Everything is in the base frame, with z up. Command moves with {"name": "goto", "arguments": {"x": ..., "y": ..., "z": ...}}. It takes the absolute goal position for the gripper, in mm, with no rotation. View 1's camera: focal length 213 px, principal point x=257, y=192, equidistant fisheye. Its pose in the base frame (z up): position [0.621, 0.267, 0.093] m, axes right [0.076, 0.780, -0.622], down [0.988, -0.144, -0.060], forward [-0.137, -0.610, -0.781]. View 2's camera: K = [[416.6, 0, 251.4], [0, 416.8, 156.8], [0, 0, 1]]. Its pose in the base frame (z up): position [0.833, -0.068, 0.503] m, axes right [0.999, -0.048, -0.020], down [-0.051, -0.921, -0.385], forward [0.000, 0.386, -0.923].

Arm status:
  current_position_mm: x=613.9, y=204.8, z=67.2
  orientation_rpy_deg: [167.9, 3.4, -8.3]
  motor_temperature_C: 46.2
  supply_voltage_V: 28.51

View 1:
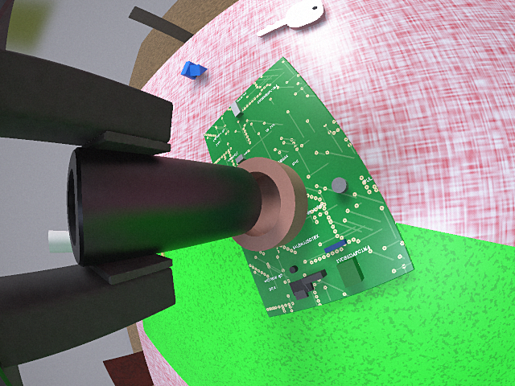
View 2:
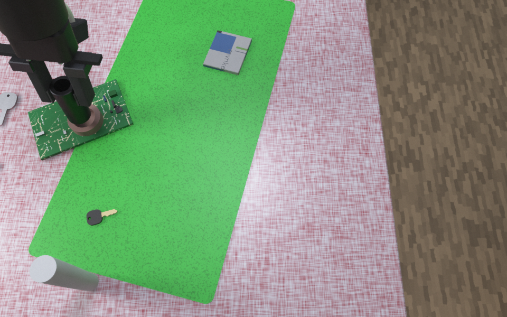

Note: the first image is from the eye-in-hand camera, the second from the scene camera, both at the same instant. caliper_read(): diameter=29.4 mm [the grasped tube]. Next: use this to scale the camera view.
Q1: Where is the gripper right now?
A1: x=613.9, y=204.8, z=67.2

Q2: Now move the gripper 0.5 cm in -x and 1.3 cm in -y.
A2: {"name": "goto", "arguments": {"x": 608.9, "y": 191.8, "z": 67.2}}
